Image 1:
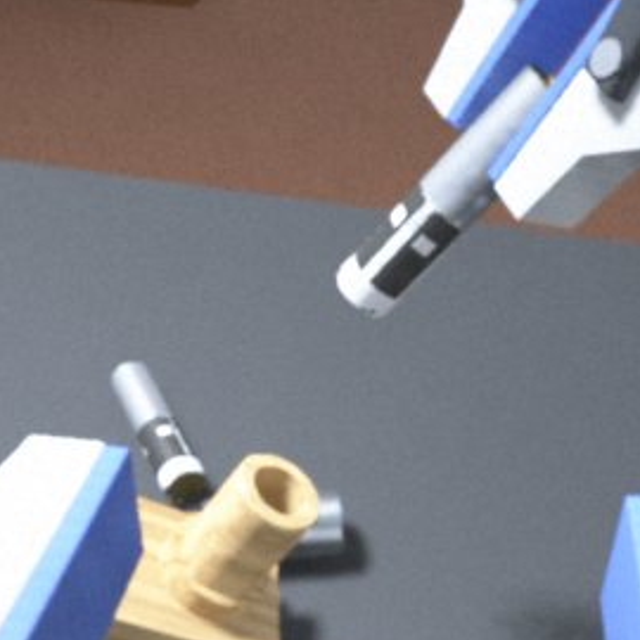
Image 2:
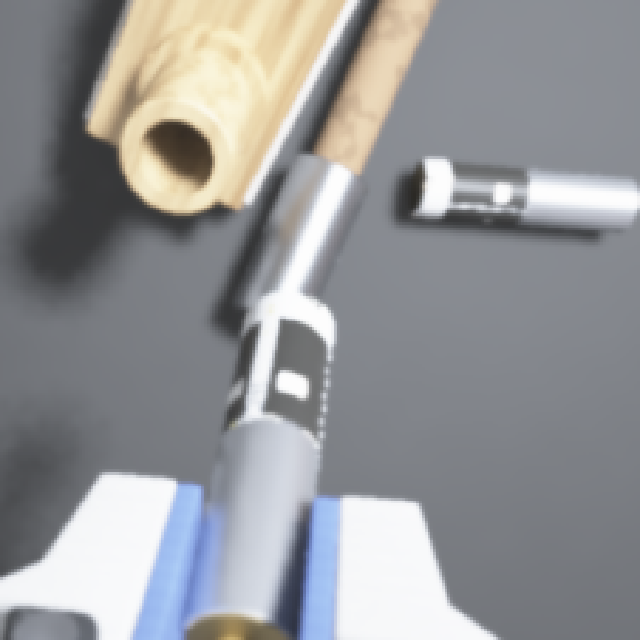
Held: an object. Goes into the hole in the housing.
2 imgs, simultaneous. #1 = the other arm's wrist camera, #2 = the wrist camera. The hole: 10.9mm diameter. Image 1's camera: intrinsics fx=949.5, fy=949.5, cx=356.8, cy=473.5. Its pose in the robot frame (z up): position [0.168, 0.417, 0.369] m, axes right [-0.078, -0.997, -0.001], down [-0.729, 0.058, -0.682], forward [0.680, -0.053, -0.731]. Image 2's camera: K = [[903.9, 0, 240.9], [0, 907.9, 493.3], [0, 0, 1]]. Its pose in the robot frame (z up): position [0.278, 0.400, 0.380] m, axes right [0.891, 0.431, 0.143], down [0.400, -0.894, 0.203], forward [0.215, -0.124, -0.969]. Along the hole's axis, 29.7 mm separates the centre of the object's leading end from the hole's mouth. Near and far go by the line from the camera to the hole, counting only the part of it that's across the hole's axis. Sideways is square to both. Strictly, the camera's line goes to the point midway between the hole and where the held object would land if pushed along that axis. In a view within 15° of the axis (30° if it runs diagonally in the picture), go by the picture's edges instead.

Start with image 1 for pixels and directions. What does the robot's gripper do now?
Tilt the object's back end 5° left and 5° closer to the camera, pivoting on its tip. Move the object 10.7 mm right and 16.7 mm closer to the camera. Then slide it straight in.
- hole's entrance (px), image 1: [281, 490]
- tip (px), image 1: [360, 295]
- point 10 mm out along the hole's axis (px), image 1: [311, 455]
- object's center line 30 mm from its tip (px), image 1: [486, 161]
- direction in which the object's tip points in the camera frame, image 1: [-0.64, 0.58, 0.50]
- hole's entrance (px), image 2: [176, 158]
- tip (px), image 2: [289, 326]
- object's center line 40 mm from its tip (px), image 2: [243, 608]
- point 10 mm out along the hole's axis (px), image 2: [162, 189]
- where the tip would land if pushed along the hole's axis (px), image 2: [306, 215]
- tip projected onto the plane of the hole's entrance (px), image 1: [270, 408]
